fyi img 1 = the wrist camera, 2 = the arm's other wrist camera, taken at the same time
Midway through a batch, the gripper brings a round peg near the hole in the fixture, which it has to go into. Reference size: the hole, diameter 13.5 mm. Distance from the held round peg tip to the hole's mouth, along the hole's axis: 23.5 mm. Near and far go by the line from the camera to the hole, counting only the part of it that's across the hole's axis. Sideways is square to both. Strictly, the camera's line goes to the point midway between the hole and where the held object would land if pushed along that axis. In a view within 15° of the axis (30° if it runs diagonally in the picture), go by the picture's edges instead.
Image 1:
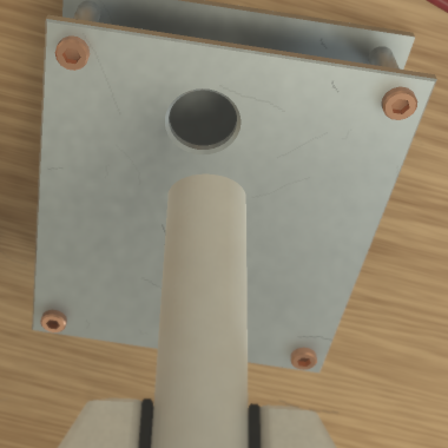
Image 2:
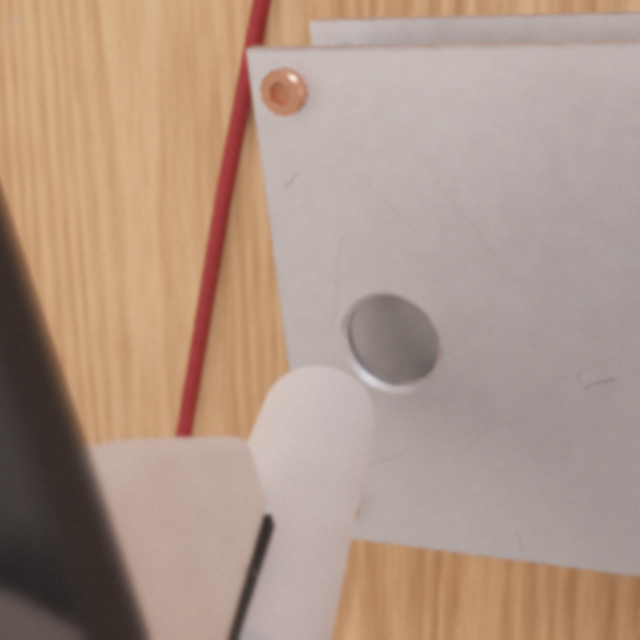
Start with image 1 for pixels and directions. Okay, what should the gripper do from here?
Swing the round peg's rear end 19° towards the camera, pivoting on its leading end. Shift the round peg 1.3 mm left and 0.9 mm towards the camera. Then guide it straight in.
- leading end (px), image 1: [206, 197]
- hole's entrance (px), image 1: [202, 122]
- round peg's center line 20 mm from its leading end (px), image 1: [203, 303]
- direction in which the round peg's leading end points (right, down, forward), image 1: [0.07, -0.81, 0.59]
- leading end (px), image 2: [318, 418]
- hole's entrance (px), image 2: [390, 343]
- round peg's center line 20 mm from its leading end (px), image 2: [292, 504]
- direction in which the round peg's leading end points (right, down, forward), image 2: [0.01, -0.22, 0.98]
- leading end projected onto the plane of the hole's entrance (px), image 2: [394, 334]
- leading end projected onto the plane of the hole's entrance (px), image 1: [209, 127]

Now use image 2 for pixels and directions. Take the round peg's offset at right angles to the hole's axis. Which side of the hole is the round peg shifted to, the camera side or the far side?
The camera side, 1.5 mm.

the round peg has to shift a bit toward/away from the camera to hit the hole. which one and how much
away, 1.5 mm
